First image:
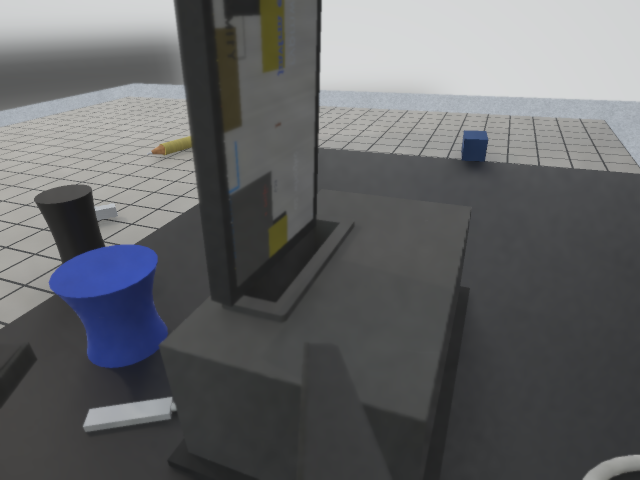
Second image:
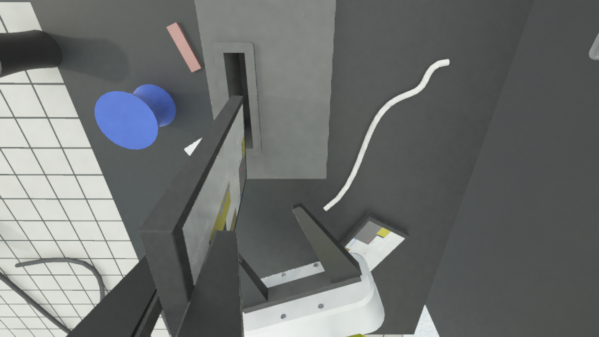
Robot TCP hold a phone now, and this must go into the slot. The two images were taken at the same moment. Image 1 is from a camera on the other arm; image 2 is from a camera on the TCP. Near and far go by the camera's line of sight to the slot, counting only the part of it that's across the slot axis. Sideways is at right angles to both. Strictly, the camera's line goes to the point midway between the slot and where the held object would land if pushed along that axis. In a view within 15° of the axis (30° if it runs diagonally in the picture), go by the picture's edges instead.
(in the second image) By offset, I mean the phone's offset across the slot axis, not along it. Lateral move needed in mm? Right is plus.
-11.5 mm

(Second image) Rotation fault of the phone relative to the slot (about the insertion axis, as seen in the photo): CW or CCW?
CW

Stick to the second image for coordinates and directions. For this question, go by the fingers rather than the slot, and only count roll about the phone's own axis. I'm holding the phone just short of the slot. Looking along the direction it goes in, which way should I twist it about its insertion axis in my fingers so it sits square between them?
Counterclockwise

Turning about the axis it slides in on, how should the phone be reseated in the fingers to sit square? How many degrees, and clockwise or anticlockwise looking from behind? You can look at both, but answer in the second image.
3 degrees anticlockwise

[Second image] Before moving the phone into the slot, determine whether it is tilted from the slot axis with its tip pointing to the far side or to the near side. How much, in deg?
2° to the far side

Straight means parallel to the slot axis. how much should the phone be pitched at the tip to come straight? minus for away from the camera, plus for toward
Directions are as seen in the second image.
+2°

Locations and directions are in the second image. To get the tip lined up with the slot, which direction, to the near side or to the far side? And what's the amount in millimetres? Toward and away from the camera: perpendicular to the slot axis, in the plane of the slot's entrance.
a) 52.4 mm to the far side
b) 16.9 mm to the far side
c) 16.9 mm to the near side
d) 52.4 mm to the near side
c

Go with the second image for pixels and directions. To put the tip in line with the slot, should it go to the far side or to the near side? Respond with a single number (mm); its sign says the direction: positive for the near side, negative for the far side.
+16.9

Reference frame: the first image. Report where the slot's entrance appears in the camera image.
[297, 253]

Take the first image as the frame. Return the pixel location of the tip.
[271, 258]

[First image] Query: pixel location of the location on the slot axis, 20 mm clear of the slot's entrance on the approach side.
[294, 207]

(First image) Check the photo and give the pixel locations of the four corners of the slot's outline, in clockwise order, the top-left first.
[313, 218], [340, 222], [276, 302], [242, 295]

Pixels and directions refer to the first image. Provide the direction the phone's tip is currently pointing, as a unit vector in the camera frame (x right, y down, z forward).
[-0.03, 0.87, 0.50]

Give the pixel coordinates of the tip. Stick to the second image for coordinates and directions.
[239, 139]

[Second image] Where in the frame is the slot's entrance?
[239, 104]

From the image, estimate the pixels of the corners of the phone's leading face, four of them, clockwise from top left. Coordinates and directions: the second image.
[231, 95], [243, 95], [247, 176], [237, 176]

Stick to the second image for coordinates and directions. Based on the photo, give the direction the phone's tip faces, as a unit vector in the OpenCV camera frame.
[-0.06, -0.48, 0.87]

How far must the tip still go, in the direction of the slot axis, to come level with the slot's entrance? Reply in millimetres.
9.5 mm

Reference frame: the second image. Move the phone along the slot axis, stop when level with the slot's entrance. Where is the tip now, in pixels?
[242, 133]

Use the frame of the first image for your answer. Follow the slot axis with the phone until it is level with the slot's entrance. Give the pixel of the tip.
[273, 281]
